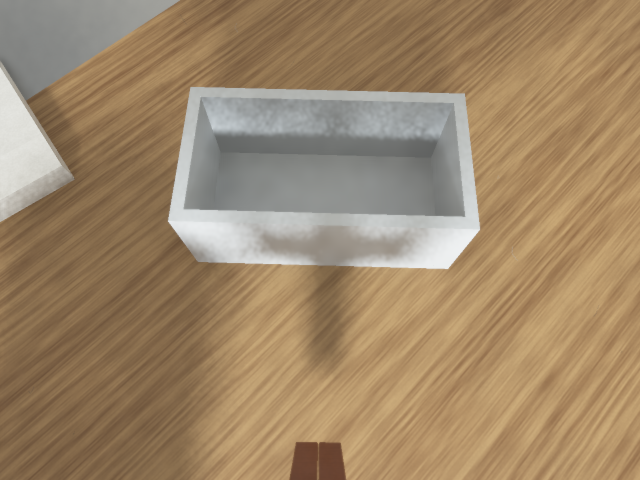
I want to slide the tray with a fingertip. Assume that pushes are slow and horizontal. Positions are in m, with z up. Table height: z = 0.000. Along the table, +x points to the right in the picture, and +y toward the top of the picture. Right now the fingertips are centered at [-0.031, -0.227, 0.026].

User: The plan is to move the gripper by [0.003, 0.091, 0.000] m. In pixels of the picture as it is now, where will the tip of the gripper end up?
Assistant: [326, 171]

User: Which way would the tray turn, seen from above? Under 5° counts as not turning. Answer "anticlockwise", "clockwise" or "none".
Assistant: none
